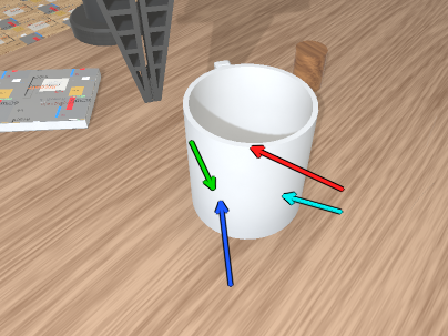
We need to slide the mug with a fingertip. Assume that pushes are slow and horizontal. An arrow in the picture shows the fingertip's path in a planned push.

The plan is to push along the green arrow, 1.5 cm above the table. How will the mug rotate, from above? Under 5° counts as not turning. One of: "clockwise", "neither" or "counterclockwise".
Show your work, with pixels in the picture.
The push goes from (191, 142) to (213, 188).
In the picture, it goes mostly down.
The center of mass is at (245, 153). Projected to the push's height, it's at (244, 175).
The push's line passes left of the center of mass.
Pushing down, left of the center of mass, turns it counterclockwise.
Answer: counterclockwise
